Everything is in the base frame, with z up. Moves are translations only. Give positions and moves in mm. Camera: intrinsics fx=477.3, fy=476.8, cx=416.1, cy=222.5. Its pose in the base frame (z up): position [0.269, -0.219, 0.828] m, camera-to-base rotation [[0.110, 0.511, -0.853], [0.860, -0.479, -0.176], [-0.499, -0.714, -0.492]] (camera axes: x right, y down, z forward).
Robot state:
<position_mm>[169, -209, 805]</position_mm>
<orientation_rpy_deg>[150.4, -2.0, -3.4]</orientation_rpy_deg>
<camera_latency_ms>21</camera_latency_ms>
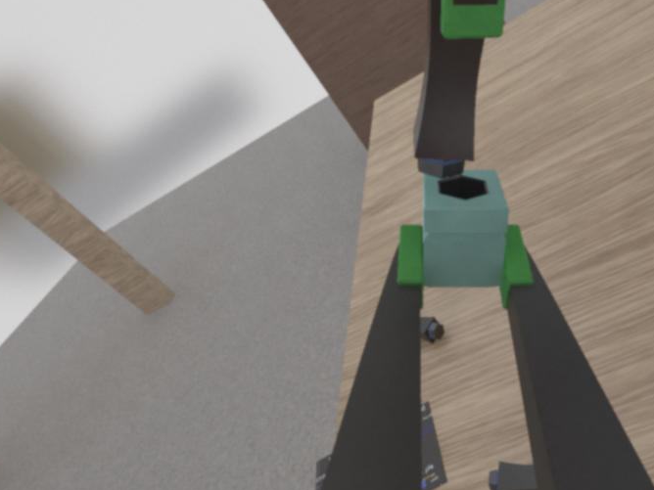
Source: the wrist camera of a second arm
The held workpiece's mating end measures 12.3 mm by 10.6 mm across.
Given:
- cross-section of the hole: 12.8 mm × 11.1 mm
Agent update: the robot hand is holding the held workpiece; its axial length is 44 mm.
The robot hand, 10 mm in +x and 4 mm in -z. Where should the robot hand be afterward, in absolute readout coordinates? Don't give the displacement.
[179, -209, 801]
